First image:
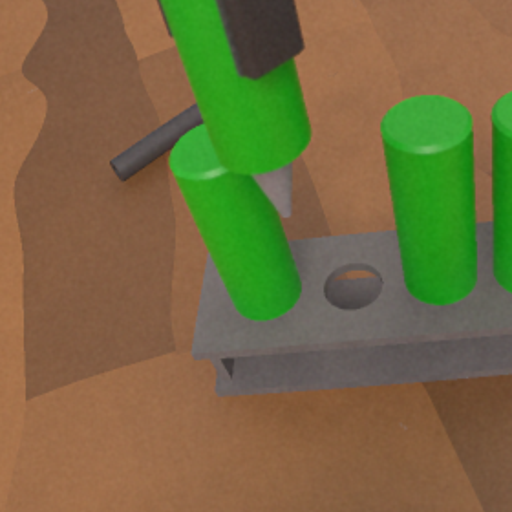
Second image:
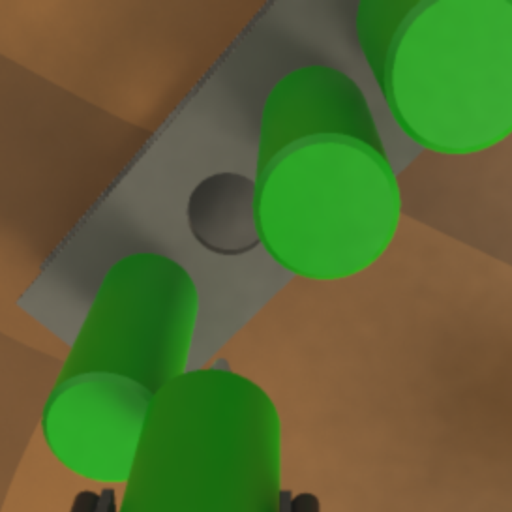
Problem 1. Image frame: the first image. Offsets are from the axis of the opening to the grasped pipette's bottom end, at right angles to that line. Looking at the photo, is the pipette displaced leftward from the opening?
Yes
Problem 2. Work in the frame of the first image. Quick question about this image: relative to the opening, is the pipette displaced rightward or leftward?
It's displaced leftward.
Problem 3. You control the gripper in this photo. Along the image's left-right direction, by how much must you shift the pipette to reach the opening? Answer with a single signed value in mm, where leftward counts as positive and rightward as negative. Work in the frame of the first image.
-10.7 mm
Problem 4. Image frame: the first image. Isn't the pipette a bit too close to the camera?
Yes
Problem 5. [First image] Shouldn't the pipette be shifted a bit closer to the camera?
No
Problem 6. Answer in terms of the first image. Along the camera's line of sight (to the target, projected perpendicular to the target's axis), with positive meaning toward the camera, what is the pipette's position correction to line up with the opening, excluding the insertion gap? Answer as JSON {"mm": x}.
{"mm": -6.8}
